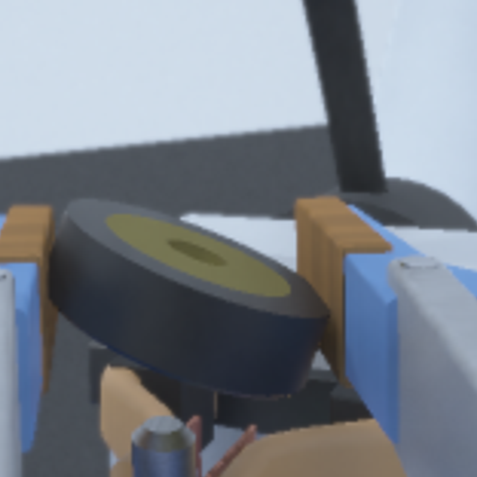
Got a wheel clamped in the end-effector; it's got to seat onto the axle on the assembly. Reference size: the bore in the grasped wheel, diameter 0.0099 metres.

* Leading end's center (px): x=170, y=327
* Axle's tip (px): x=162, y=424
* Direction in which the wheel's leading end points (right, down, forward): [-0.33, 0.94, 0.05]
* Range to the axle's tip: 14.5 cm
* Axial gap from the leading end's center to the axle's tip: 13.3 mm
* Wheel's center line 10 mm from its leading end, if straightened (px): x=168, y=262
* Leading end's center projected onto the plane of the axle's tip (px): x=172, y=412
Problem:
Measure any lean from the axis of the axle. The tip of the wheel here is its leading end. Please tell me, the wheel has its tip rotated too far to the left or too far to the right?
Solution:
Too far to the left.
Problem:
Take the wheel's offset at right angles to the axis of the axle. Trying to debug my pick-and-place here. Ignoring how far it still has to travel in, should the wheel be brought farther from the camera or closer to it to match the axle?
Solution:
Closer
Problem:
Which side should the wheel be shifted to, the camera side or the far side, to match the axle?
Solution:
The camera side, 4.0 mm.
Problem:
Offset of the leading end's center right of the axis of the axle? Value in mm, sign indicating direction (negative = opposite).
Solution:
1.6
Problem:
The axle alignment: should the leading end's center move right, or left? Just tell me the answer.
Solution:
Left
